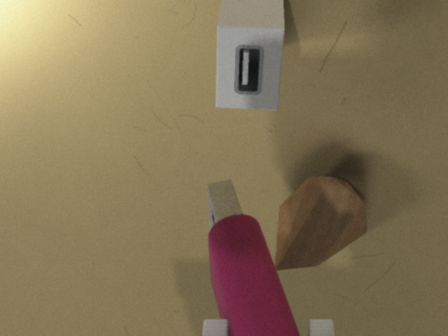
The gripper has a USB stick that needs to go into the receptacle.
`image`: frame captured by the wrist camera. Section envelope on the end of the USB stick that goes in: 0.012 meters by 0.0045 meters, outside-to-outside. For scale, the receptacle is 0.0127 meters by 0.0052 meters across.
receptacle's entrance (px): (248, 70)
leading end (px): (220, 205)
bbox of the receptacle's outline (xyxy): [238, 48, 260, 91]
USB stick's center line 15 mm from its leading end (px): (238, 265)
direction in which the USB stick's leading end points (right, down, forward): [-0.26, -0.54, 0.80]
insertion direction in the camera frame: [0.00, -0.55, 0.84]
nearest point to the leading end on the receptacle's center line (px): (241, 223)
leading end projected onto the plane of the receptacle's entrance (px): (234, 55)
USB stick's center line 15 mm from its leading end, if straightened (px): (214, 267)

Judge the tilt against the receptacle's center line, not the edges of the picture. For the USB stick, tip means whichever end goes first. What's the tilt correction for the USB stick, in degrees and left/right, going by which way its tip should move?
15° right

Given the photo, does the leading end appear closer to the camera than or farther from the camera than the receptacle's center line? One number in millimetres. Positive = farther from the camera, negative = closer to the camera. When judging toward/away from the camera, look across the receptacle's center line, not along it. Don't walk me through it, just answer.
-4.0

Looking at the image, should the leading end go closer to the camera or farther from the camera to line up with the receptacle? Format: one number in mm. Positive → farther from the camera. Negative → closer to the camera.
4.0
